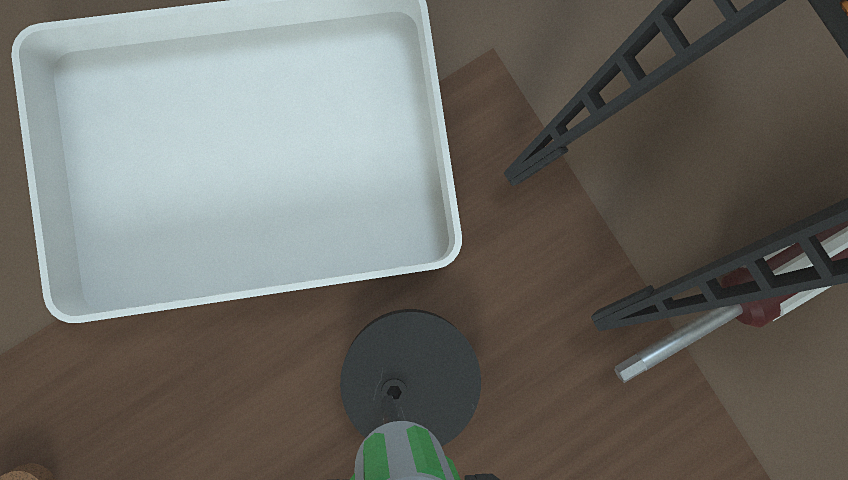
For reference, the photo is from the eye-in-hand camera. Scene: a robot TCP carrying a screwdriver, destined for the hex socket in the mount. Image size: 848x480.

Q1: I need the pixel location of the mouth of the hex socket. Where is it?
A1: (394, 392)

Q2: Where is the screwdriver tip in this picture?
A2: (388, 401)

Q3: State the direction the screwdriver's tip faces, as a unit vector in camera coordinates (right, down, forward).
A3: [-0.11, 0.01, 0.99]

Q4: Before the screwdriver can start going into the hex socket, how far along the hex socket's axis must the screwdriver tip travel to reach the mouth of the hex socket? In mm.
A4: Hard to tell when looking along the axis: probably 0 to 20 mm. A side view would settle it.

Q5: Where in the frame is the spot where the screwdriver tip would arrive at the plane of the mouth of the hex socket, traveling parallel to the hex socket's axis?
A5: (388, 393)

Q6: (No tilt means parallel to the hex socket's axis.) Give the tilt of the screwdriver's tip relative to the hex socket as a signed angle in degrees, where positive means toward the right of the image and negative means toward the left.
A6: -3°

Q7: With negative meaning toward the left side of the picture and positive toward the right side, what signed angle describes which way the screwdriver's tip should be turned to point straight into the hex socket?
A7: +3°

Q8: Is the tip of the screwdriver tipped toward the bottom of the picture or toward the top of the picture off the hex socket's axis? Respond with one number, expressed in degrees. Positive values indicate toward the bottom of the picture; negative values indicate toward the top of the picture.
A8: -1

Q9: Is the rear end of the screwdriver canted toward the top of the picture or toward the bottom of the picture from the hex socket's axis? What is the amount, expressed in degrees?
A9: 1° down

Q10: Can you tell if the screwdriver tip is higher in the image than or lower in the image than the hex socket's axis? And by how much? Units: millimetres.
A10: 0.2 mm lower

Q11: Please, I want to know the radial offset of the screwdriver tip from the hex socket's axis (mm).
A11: 2.3
